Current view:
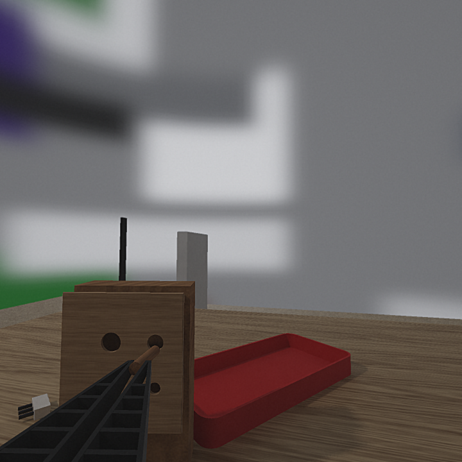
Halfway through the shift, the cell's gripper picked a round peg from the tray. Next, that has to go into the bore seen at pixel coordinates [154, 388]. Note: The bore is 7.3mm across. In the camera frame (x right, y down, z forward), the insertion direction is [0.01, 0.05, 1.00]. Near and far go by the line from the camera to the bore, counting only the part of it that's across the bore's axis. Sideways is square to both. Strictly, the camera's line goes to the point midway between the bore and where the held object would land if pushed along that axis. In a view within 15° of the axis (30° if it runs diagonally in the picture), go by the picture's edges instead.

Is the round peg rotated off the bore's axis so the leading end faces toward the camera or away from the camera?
away
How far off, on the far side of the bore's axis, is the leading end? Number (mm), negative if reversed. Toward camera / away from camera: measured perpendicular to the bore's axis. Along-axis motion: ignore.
-25
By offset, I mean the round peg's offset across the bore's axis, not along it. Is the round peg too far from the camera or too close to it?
Too close to the camera, by 25 mm.
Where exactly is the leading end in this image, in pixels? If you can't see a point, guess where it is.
(154, 350)
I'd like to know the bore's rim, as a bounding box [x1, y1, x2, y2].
[148, 382, 160, 394]
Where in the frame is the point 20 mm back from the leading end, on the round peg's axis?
(144, 359)
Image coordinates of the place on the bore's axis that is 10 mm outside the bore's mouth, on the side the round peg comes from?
(149, 397)
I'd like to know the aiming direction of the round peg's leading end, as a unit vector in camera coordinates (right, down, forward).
[0.00, 0.19, 0.98]
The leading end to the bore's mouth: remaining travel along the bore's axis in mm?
11 mm
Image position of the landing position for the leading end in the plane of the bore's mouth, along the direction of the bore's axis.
(159, 343)
